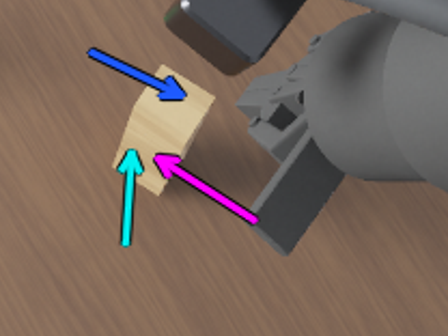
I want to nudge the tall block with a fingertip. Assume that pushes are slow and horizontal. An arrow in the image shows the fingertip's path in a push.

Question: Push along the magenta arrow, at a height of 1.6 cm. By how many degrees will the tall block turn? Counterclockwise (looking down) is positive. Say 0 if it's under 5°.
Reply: 0
